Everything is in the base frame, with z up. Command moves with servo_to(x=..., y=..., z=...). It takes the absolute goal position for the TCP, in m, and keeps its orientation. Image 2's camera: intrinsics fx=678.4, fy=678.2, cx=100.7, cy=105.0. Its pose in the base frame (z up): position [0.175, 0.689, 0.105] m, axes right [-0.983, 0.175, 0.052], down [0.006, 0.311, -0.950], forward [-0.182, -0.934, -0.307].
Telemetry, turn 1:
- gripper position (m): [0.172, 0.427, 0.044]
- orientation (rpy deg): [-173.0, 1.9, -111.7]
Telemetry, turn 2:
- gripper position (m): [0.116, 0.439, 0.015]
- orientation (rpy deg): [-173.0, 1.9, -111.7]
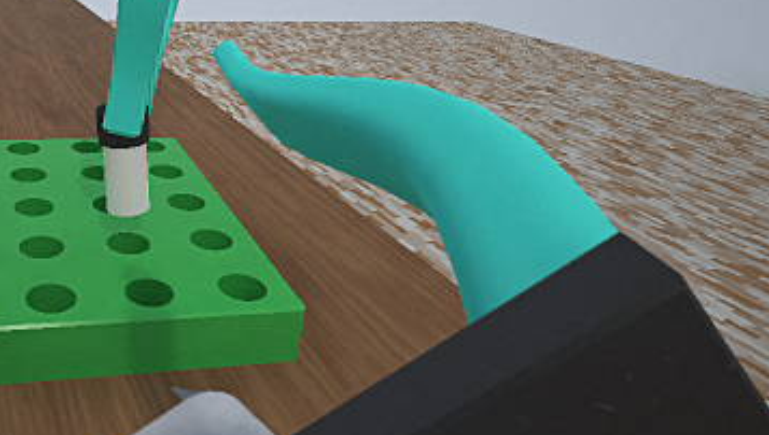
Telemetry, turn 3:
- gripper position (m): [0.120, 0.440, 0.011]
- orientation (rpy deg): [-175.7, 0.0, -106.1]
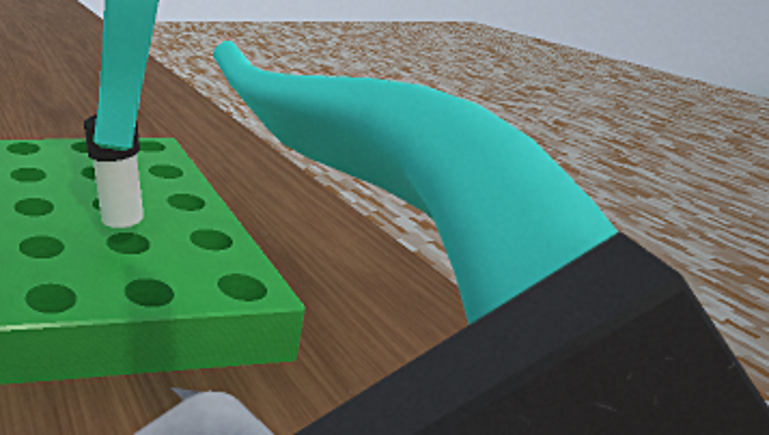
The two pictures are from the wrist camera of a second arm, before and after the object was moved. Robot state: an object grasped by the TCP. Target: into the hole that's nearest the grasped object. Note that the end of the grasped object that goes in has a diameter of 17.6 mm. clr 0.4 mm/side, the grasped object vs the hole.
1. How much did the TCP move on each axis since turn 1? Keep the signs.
[-0.052, 0.013, -0.033]
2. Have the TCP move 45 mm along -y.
servo_to(x=0.120, y=0.395, z=0.011)
